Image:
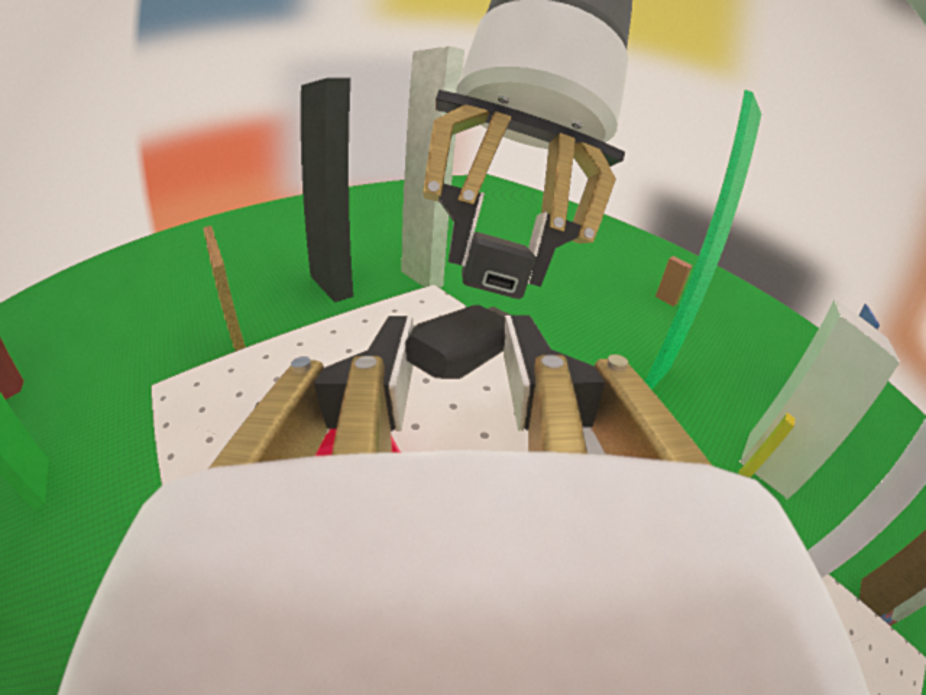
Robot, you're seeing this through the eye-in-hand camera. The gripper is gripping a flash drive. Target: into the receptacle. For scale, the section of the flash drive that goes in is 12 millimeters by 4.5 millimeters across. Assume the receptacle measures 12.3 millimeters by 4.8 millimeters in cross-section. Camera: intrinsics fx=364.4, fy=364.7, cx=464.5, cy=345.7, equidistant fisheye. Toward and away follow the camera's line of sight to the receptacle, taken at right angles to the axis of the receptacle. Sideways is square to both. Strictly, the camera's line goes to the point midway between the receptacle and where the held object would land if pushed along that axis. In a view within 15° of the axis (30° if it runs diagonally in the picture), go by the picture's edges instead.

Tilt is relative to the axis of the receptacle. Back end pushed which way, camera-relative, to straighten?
Away from the camera.

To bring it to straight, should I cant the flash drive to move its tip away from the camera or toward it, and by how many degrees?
Tip toward the camera, 20°

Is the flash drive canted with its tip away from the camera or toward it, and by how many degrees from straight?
Tip away from the camera, 20°

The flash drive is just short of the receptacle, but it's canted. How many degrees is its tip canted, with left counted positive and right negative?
-25°

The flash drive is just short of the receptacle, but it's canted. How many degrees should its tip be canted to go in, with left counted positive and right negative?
+25°

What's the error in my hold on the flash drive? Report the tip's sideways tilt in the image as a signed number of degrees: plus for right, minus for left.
25°

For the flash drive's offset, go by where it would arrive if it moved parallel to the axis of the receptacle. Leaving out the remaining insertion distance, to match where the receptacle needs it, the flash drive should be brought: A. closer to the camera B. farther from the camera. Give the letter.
A

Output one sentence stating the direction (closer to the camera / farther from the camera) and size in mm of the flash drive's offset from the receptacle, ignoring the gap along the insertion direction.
The flash drive is 3.5 mm farther from the camera.

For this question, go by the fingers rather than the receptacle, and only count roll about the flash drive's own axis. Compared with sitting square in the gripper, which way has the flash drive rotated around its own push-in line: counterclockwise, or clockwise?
It has rotated clockwise, by 19 degrees.

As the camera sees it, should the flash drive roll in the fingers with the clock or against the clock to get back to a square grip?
against the clock

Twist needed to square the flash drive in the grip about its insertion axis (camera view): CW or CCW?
CCW

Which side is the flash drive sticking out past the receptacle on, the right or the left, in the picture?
left

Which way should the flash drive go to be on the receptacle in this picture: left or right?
right

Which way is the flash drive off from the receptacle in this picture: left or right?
left
